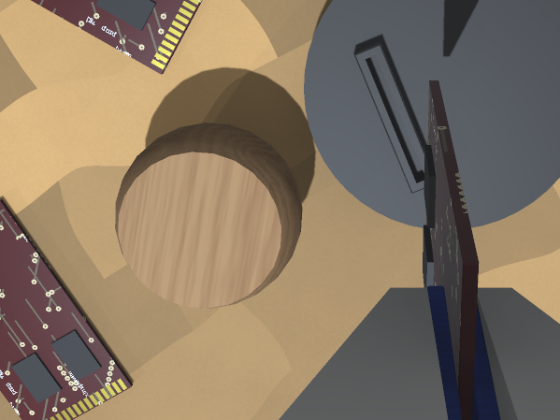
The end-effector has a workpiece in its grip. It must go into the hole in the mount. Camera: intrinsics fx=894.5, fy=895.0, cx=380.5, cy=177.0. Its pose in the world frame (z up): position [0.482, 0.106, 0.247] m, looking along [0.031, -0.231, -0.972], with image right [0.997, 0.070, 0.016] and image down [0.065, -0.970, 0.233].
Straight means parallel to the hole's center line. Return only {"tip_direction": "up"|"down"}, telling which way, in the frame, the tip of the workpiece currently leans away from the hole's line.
{"tip_direction": "up"}
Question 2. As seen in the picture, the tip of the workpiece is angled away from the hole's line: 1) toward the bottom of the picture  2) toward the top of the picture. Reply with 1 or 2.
2
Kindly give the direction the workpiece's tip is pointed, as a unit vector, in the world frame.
[0.01, 0.15, -0.99]
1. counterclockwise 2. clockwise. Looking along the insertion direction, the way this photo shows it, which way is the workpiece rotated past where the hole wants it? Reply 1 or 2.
2
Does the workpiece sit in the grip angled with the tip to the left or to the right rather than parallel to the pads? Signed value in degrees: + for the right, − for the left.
0
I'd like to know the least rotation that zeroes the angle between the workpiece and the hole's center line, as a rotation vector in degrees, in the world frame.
[-8, 0, 0]
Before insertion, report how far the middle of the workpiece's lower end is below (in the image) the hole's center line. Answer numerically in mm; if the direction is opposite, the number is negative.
-4
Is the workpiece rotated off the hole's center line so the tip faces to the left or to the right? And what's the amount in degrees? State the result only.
right, 1°
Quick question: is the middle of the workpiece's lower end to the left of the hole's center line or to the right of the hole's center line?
right
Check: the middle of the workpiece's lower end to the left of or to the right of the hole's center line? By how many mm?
right, 4 mm
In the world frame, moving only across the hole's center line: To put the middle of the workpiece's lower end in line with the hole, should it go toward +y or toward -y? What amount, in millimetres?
-y, 4 mm
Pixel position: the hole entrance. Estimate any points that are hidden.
x=396, y=120
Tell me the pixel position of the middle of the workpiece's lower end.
x=431, y=175
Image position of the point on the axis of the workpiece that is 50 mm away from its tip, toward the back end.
x=453, y=326
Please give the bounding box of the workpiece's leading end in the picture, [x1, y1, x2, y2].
[425, 80, 438, 262]
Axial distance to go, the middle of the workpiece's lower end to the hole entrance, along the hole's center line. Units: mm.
Hard to tell from nearly end-on: about 68 to 93 mm. A side view would help.
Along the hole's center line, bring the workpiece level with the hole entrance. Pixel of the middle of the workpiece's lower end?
x=410, y=104
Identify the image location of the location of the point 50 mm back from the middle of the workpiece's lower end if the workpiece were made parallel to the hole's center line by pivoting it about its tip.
x=461, y=271
